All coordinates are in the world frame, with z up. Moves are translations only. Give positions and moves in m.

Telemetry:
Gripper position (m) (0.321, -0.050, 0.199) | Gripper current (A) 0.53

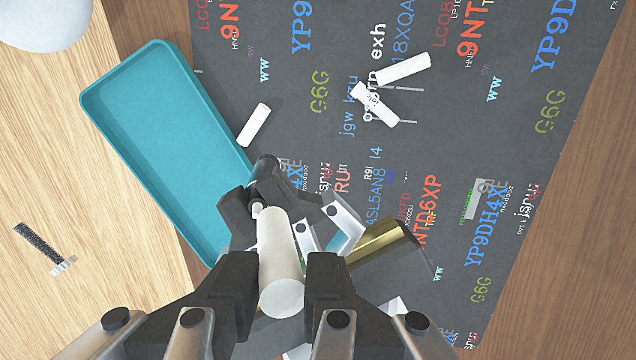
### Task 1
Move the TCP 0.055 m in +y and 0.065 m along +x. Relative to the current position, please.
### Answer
(0.065, 0.055, 0.000)

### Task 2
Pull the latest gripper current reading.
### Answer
0.53 A
